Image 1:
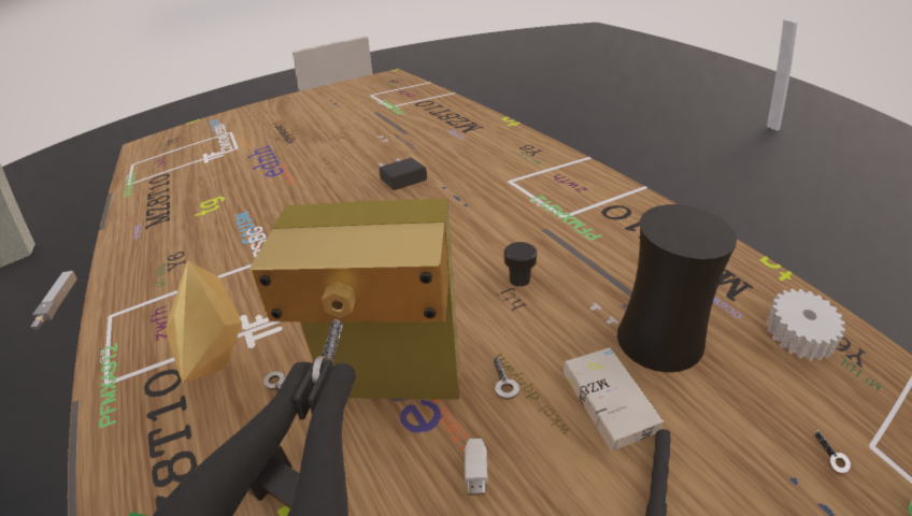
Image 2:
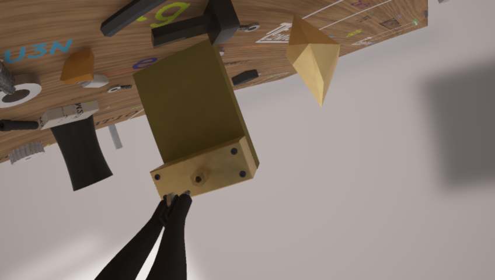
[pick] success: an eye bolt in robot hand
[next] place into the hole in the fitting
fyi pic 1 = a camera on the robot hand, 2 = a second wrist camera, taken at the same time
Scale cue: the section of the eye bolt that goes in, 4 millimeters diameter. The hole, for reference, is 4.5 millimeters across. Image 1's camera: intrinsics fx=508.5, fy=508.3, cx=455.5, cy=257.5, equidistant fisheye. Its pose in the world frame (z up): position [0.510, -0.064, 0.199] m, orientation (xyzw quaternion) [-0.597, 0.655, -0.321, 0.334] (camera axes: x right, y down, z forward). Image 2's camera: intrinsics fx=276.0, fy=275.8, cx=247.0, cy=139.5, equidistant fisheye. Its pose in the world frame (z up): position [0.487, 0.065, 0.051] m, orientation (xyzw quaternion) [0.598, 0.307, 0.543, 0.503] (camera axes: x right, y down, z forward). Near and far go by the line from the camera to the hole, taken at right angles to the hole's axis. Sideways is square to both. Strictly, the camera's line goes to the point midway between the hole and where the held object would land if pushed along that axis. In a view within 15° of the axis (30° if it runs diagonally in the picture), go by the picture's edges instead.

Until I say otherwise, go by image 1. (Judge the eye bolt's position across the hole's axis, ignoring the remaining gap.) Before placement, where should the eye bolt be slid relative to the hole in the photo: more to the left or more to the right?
It should be slid more to the left.
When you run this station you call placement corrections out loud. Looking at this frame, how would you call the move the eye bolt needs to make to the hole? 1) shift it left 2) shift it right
1
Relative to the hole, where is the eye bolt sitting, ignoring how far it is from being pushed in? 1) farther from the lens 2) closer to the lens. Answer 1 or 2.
2
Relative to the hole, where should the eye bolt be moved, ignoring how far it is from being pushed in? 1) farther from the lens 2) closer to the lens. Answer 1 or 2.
1
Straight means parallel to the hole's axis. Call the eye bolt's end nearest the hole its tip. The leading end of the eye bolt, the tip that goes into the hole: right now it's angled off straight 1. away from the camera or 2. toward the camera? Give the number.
2
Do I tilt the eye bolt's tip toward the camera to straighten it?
No.
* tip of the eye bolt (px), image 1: (337, 323)
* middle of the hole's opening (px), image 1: (336, 306)
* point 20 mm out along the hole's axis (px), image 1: (324, 344)
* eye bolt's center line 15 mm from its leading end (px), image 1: (327, 357)
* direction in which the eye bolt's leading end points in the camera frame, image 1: [0.04, -0.62, 0.78]
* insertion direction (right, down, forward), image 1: [0.03, -0.57, 0.82]
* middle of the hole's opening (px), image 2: (197, 179)
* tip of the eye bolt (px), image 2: (188, 192)
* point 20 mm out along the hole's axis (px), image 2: (188, 188)
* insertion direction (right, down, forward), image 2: [0.13, -0.15, 0.98]
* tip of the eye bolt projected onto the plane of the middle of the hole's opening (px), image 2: (194, 186)
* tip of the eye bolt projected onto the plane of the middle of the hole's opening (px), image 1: (345, 297)
